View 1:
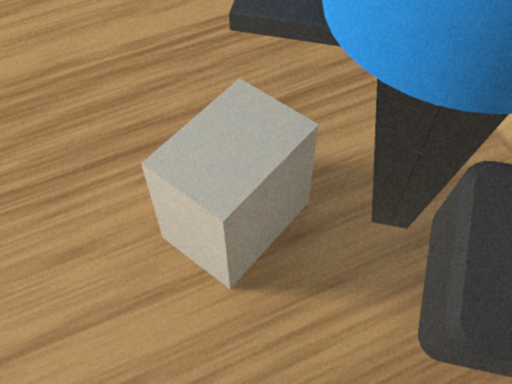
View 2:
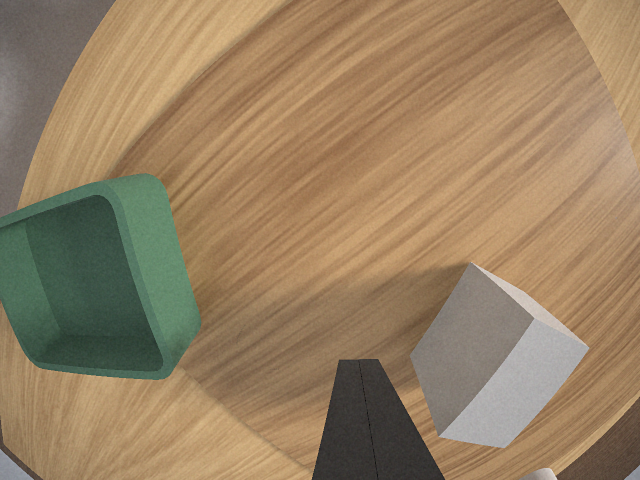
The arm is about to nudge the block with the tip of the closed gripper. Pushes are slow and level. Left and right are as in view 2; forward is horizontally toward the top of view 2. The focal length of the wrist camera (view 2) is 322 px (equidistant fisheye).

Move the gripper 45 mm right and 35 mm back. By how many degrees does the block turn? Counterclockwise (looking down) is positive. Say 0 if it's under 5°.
27
